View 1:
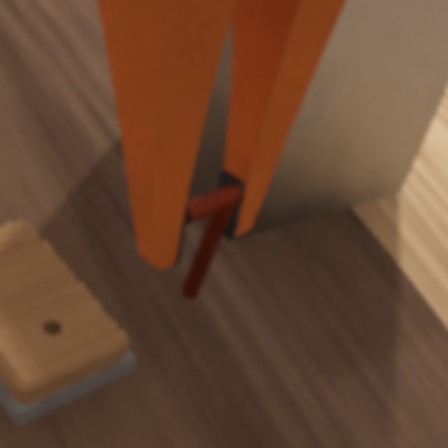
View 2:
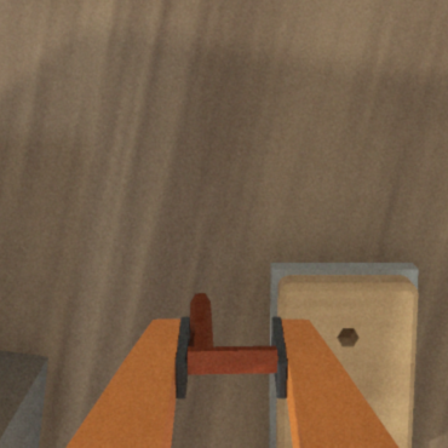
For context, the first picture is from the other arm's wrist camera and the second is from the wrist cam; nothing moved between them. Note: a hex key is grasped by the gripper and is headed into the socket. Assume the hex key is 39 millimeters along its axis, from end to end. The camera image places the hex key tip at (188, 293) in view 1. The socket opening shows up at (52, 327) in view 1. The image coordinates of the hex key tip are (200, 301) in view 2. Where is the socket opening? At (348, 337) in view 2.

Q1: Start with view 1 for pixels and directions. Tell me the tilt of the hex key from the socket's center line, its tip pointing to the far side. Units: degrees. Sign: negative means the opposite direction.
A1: 5
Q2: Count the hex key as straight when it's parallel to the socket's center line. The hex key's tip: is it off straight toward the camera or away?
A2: Away, by 5°.
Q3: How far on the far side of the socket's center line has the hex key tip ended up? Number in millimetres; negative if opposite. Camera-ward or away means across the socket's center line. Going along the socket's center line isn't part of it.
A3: 17.6
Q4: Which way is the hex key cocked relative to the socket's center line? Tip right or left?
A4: Left
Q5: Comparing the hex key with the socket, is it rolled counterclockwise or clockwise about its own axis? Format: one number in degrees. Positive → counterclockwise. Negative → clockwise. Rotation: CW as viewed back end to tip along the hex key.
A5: 0
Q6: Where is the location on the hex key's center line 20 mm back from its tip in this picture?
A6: (209, 243)
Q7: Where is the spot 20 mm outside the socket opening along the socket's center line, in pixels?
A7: (61, 272)
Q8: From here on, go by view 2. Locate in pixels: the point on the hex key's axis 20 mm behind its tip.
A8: (200, 329)
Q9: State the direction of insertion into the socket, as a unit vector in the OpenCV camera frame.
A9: [0.00, -0.15, 0.99]
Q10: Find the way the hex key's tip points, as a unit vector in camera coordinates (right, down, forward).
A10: [-0.04, -0.06, 1.00]
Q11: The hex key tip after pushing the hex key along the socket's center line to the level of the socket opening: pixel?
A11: (201, 293)
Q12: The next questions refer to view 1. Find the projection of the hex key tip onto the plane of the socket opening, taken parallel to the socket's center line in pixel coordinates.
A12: (184, 307)
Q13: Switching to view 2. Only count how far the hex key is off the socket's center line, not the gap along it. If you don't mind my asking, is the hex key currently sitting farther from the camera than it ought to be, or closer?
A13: closer
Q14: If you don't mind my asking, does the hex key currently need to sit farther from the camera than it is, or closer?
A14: farther
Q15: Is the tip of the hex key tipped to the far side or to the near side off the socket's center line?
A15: Far side
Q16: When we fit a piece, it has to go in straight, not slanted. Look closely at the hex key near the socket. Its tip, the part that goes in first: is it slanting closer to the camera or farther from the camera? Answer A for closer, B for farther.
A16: B
